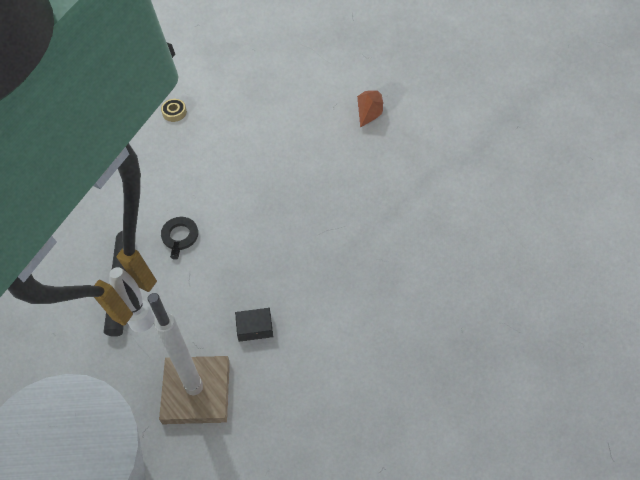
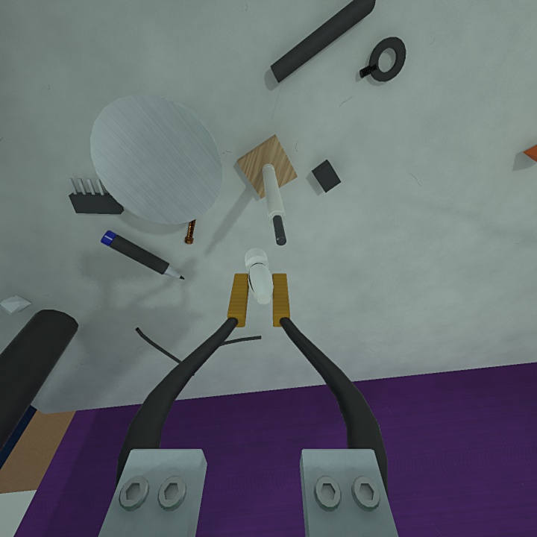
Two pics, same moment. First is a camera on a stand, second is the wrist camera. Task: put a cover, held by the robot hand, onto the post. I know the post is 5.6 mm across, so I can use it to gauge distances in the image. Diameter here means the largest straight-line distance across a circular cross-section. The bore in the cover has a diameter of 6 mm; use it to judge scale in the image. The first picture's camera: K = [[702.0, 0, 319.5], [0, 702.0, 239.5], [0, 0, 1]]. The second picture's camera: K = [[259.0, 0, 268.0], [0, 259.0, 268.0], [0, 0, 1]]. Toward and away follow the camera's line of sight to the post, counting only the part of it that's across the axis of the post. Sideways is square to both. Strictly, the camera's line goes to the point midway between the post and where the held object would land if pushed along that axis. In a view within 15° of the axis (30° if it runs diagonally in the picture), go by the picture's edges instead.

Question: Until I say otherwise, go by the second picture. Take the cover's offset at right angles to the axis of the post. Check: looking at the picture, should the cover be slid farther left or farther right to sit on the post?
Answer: Farther right
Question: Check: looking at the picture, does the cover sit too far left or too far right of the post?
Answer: Too far left
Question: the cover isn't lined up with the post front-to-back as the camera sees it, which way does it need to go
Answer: forward, toward the camera
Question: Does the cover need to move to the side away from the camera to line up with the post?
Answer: No
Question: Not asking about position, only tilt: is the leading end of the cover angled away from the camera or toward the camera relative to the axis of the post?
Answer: Away
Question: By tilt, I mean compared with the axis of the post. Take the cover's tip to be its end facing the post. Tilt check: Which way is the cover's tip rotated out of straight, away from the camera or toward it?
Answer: The tip is rotated 8° away from the camera.
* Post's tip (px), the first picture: (153, 297)
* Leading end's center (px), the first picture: (142, 321)
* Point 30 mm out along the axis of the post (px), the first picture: (138, 266)
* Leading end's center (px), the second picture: (255, 257)
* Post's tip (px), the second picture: (281, 241)
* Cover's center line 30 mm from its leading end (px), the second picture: (262, 289)
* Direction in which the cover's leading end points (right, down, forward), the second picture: [-0.13, -0.49, 0.86]
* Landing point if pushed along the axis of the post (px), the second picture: (255, 251)
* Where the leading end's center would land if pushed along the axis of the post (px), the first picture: (145, 326)
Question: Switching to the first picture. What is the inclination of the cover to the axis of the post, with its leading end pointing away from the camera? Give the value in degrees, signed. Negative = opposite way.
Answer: -9
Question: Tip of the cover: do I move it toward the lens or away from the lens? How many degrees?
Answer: Away from the lens, 9°
